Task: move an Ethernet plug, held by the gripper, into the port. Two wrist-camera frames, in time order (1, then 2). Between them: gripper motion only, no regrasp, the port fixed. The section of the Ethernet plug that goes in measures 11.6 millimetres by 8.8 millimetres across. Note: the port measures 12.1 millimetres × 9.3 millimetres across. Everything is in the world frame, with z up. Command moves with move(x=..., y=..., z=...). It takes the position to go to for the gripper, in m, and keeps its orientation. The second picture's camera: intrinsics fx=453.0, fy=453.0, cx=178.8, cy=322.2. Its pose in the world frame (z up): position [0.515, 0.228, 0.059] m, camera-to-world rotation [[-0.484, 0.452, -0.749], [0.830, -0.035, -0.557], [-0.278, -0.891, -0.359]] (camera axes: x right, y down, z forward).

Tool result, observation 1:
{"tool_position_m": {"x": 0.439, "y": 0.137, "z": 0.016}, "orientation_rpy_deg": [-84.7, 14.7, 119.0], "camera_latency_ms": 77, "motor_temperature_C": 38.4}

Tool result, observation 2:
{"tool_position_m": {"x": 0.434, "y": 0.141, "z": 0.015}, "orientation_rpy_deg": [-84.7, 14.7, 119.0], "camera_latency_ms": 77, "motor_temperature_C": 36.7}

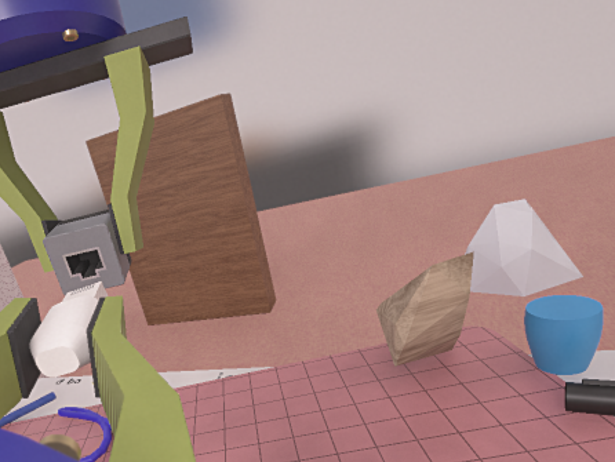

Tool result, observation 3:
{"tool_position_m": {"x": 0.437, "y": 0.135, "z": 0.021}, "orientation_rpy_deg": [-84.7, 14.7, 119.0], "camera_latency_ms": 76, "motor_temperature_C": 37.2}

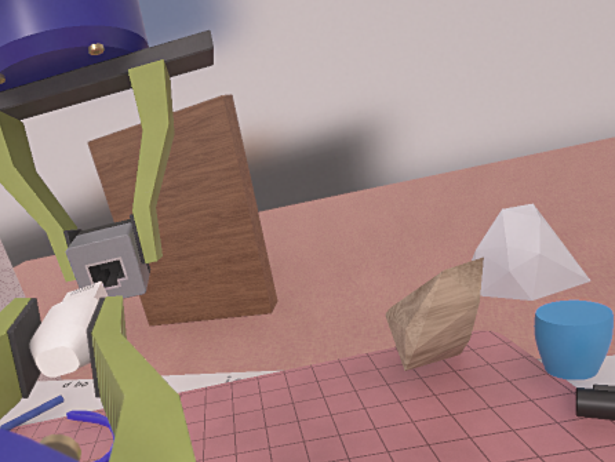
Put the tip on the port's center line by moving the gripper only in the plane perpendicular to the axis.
move(x=0.436, y=0.136, z=0.019)
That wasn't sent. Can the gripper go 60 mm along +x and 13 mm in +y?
move(x=0.497, y=0.148, z=0.021)
